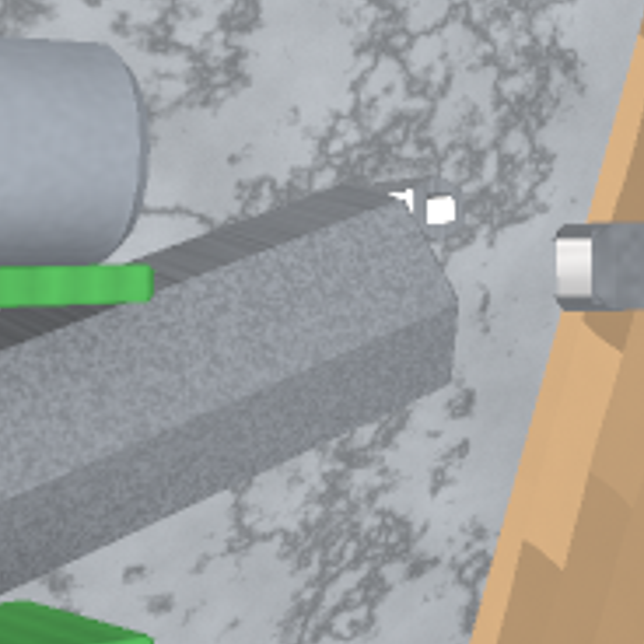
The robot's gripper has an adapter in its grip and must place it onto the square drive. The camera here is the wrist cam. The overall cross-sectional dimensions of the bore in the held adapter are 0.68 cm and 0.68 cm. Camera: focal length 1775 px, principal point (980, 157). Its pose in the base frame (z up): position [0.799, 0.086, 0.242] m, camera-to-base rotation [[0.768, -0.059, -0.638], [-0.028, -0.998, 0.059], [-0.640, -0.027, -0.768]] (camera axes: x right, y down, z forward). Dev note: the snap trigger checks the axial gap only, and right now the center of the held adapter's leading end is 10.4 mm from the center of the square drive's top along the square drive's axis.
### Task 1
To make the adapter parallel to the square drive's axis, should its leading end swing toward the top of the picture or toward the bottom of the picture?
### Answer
Down
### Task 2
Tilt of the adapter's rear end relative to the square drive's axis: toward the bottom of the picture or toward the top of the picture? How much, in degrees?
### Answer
20.0 degrees down
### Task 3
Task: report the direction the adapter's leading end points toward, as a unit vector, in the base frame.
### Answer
[0.10, 0.34, -0.93]
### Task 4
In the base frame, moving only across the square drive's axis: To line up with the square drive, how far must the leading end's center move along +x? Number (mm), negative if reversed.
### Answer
5.8
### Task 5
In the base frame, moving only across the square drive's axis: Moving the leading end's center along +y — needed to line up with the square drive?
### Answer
Yes
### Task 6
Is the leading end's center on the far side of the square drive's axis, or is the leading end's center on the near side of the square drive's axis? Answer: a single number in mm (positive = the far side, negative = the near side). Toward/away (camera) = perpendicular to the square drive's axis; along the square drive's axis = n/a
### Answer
5.8
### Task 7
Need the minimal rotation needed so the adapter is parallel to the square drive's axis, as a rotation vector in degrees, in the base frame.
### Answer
[-20, 6, 0]
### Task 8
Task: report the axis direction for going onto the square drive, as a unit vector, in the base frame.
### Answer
[0.00, 0.00, -1.00]
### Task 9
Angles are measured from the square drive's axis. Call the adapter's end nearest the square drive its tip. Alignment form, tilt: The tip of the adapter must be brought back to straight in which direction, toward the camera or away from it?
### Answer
The tip must be brought back 6.1° away from the camera.
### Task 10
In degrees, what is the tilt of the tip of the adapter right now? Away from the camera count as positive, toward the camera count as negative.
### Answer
-6.1°
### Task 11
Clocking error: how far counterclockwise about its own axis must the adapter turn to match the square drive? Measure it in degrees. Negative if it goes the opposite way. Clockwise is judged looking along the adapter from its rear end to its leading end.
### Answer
9.7
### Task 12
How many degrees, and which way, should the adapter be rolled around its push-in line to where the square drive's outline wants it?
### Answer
9.7° counterclockwise.
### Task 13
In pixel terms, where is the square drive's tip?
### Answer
(574, 267)
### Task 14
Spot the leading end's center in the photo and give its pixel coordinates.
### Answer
(400, 281)
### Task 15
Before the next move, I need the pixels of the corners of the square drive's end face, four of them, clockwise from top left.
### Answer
(551, 232), (596, 229), (597, 303), (552, 304)
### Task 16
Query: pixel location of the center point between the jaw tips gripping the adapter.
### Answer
(90, 458)
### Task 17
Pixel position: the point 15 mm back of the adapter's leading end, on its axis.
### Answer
(191, 368)
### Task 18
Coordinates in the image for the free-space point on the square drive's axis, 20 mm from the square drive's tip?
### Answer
(315, 274)
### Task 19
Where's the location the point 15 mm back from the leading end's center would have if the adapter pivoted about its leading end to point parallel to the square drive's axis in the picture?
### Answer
(187, 288)
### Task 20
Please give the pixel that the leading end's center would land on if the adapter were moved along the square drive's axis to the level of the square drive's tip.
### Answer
(525, 277)
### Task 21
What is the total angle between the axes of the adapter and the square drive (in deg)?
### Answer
20.8
